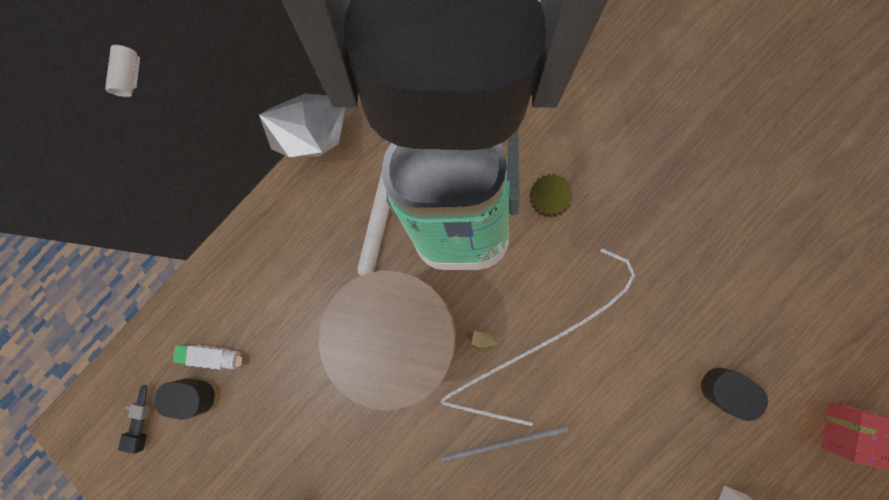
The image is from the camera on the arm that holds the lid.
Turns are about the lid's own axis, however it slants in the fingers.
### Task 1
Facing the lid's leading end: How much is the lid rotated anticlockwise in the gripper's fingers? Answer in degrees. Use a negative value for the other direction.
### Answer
1.6
